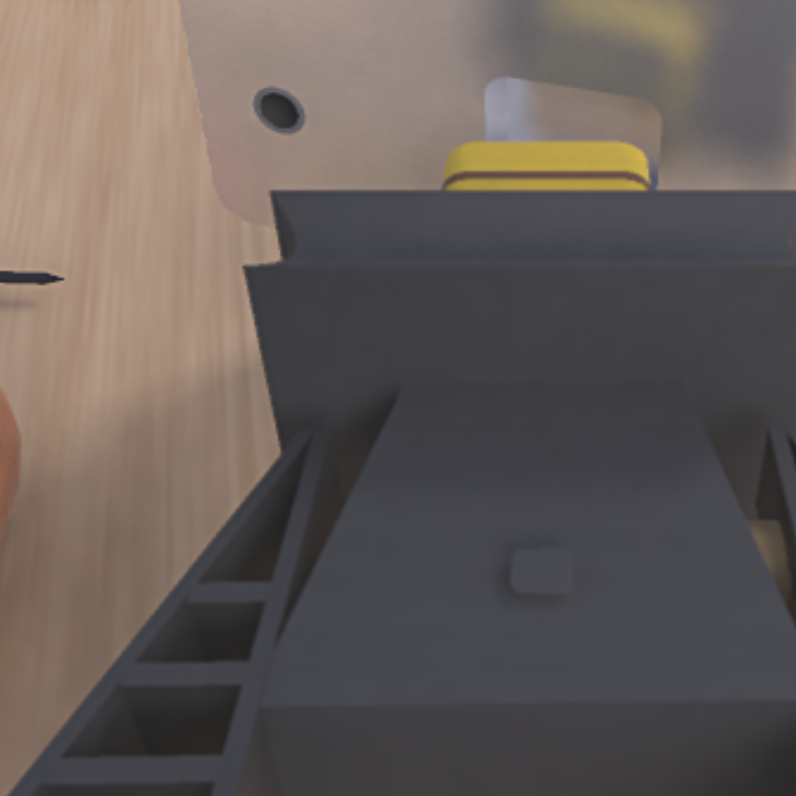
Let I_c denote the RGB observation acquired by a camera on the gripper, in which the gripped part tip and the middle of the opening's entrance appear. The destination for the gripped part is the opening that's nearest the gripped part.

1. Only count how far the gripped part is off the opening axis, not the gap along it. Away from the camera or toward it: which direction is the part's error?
Toward the camera.
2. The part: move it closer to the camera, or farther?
Farther
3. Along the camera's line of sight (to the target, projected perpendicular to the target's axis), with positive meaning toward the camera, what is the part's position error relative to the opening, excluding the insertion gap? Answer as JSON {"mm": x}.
{"mm": 2.8}
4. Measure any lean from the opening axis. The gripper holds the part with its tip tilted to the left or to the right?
The tip is tilted to the left.
